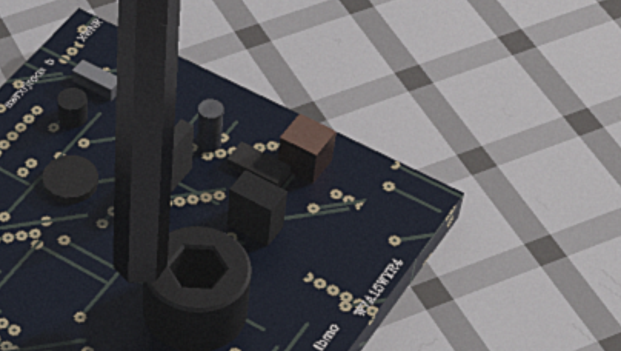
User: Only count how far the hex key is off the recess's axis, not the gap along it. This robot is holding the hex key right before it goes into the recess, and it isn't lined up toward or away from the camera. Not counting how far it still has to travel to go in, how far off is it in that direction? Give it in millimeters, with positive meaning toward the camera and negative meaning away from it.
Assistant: +2.5 mm
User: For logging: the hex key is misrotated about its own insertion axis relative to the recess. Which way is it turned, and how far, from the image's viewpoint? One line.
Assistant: counterclockwise 8 degrees
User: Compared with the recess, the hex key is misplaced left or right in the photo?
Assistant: Left
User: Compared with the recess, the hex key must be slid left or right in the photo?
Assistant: Right
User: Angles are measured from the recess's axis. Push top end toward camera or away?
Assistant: toward
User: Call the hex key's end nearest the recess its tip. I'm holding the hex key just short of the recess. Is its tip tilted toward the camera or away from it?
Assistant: Toward the camera.
